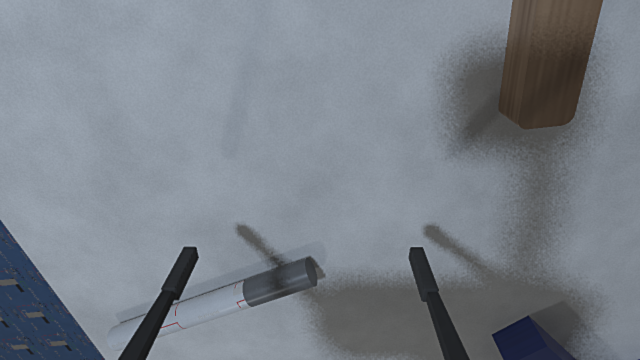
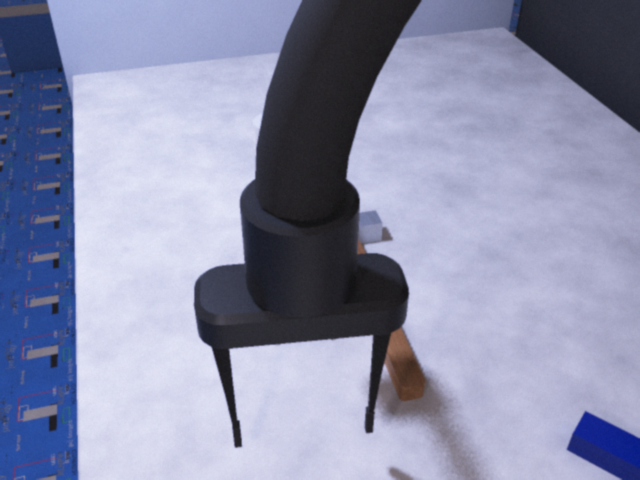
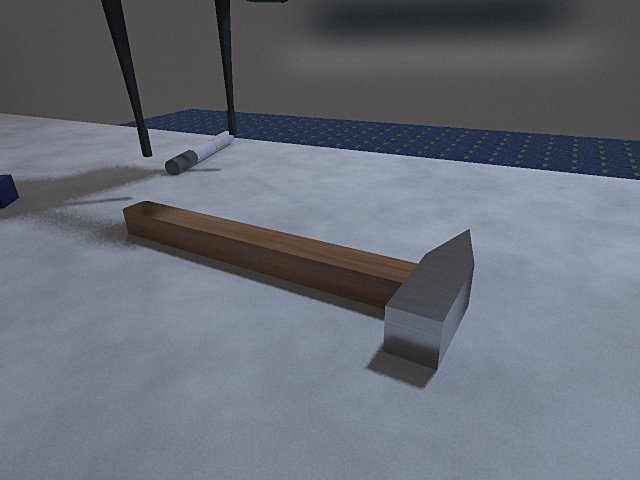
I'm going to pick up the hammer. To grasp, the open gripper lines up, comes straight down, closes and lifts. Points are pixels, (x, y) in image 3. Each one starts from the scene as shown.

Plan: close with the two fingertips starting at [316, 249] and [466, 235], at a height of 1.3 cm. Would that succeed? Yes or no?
No

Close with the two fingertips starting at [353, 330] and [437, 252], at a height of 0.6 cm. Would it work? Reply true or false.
true

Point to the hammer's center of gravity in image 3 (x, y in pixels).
[407, 286]

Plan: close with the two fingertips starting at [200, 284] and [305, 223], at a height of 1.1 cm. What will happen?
It swings in the fingers, since they grip too far from its center of mass.

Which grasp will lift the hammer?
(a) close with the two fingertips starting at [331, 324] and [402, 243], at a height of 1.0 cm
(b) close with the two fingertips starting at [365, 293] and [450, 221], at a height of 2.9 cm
(a)

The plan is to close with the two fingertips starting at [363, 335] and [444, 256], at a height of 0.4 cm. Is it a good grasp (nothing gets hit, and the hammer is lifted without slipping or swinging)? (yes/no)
yes

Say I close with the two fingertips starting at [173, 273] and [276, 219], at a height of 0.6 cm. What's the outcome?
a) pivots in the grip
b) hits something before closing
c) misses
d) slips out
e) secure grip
a

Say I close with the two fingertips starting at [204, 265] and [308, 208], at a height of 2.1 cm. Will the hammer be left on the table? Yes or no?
Yes

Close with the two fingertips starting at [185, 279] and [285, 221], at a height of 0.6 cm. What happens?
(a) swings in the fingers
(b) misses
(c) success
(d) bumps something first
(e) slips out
a

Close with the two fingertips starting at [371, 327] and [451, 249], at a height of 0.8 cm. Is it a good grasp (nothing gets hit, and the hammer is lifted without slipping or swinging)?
Yes.

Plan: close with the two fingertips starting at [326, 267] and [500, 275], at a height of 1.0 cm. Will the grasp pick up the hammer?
No.

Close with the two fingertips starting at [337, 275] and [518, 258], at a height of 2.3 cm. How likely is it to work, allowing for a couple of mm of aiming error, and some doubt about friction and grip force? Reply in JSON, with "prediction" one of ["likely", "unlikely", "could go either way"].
{"prediction": "could go either way"}
